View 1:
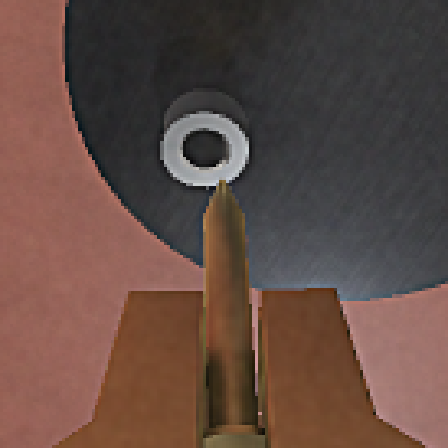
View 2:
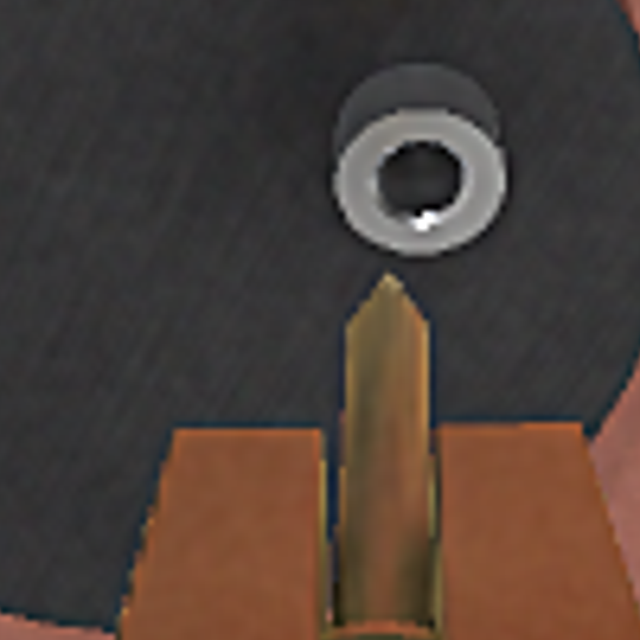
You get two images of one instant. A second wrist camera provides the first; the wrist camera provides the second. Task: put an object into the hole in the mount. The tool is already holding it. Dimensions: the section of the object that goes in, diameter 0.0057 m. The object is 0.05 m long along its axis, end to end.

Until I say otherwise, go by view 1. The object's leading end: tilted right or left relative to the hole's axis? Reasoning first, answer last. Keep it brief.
Leading end at (222, 181)
30 mm back along its center line: (229, 333)
If it were straight, that would be at (222, 315)
The difference has a component of 6.8 px right
At about 8.33 px/mm, that's 6.8 / 8.33 = 0.8 mm
Its rear end leans asin(0.8 / 30) = 2° that way, so its leading end points left
Answer: left
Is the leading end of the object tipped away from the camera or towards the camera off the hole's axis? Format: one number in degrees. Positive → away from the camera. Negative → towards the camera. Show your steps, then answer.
If it were straight, the object would be seen about 33° from end-on
It's seen about 39° from end-on
Its rear end leans 39 - 33 = 6° away from the camera, so its leading end points towards the camera
Answer: -6
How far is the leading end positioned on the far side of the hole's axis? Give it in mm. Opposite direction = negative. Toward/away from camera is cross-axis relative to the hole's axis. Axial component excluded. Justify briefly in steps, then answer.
View 1: leading end at (222, 181), hole at (204, 151)
View 2: leading end at (389, 278), hole at (420, 183)
Let g be the gap along the axis, d the offset away from view 1's camera, and s the offset to the right in view 1
s ≈ 2.7 mm
In view 1 it looks 4.4 mm out along the axis: 0.52 g + 0.86 d - 0.02 s = 4.4
In view 2 it looks 7.2 mm out along the axis: 0.53 g - 0.85 d - 0.07 s = 7.2
Solving: g = 11.3 mm, d = -1.7 mm
Answer: -1.7
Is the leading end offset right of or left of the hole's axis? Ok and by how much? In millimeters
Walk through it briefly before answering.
Leading end at (222, 181), hole at (204, 151)
Gap along the axis ≈ 11.3 mm
Pushed straight in, it lands at (222, 142)
Its miss has a component of 17.4 px right
Scale that way ≈ 6.36 px/mm
Offset = 17.4 / 6.36 = 2.7 mm
Answer: right, 2.7 mm
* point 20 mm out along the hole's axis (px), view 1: (202, 224)
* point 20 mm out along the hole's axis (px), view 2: (429, 328)
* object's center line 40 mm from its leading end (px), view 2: (383, 608)
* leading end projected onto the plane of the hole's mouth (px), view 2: (386, 199)
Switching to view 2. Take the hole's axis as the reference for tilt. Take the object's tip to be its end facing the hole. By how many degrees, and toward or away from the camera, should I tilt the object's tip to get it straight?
6 degrees, toward the camera.
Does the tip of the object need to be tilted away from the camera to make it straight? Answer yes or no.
no
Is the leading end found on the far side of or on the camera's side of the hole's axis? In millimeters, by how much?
far side, 1.5 mm
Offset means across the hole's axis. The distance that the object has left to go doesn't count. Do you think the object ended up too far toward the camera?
No
